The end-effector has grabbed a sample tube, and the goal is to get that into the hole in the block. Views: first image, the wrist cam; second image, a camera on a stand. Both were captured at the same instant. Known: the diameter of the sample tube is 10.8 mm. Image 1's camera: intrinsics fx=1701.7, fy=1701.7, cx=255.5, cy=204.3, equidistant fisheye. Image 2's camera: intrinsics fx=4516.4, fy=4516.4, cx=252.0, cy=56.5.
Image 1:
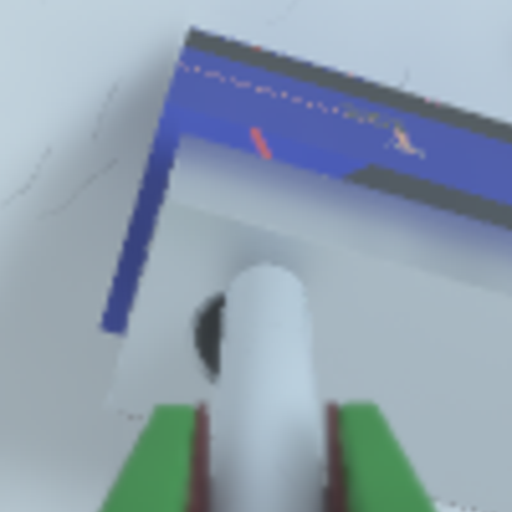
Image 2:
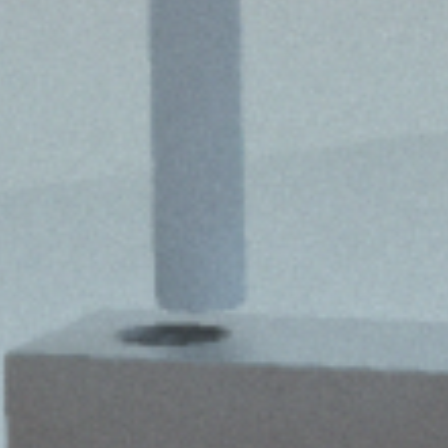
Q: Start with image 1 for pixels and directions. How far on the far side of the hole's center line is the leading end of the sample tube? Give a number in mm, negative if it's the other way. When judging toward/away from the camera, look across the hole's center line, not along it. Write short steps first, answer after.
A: Image 1: leading end at [265, 302], hole at [240, 340]
Image 2: leading end at [200, 305], hole at [170, 334]
Let g be the gap along the axis, d the offset away from image 1's camera, and s the offset to the right in image 1
s ≈ 3.2 mm
In image 1 it looks -5.1 mm out along the axis: 0.31 g + 0.95 d - 0.02 s = -5.1
In image 2 it looks 3.4 mm out along the axis: 0.98 g - 0.17 d - 0.01 s = 3.4
Solving: g = 2.4 mm, d = -6.1 mm
=> -6.1

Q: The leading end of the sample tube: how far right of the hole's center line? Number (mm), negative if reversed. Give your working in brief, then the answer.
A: Leading end at [265, 302], hole at [240, 340]
Gap along the axis ≈ 2.4 mm
Pushed straight in, it lands at [265, 297]
Its miss has a component of 24.1 px right
Scale that way ≈ 7.54 px/mm
Offset = 24.1 / 7.54 = 3.2 mm
=> 3.2
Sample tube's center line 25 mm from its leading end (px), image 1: [266, 363]
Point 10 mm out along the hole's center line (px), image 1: [240, 364]
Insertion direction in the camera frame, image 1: [0.00, -0.23, 0.97]
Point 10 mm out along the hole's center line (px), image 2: [168, 250]
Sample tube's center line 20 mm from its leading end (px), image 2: [197, 137]
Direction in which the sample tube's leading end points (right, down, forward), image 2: [0.02, 0.99, 0.11]
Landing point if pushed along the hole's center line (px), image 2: [201, 325]
